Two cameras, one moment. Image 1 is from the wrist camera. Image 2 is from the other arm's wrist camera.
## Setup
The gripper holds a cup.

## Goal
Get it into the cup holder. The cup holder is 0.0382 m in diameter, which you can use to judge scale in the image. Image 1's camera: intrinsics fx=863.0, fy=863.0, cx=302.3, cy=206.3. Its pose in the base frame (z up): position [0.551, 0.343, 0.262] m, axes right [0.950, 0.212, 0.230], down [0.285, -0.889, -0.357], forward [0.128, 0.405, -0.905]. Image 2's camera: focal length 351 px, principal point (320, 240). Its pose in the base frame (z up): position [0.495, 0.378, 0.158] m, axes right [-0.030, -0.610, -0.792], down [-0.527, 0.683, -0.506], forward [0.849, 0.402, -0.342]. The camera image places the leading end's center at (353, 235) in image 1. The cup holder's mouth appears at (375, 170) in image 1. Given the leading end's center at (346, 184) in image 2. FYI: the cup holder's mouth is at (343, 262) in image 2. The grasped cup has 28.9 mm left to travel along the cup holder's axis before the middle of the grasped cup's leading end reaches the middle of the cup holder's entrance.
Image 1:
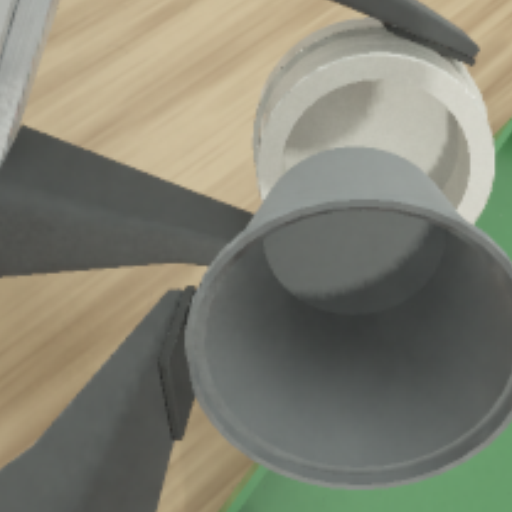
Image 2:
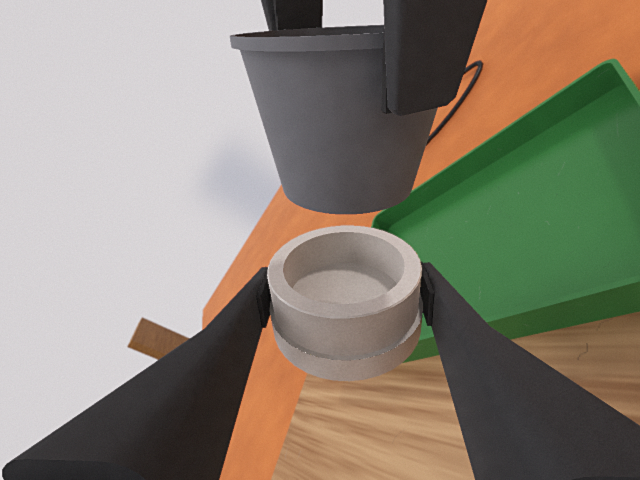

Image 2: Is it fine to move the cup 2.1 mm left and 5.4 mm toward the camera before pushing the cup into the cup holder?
No. That move goes the wrong way. Swing the cup's rear end 2° left, pivoting on its leading end. Move the cup 2.1 mm left and 5.4 mm away from the camera. Then guide it straight in.
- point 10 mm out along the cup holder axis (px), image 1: (379, 191)
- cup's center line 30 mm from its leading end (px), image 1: (359, 338)
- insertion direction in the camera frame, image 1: [0.00, -0.42, 0.91]
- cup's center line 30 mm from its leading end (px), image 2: (346, 54)
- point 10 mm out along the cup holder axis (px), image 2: (341, 235)
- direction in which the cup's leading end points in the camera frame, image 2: [0.04, 0.84, 0.54]
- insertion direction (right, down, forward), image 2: [0.08, 0.85, 0.53]
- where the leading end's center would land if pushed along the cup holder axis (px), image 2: (350, 272)
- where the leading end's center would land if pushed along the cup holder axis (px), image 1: (346, 170)
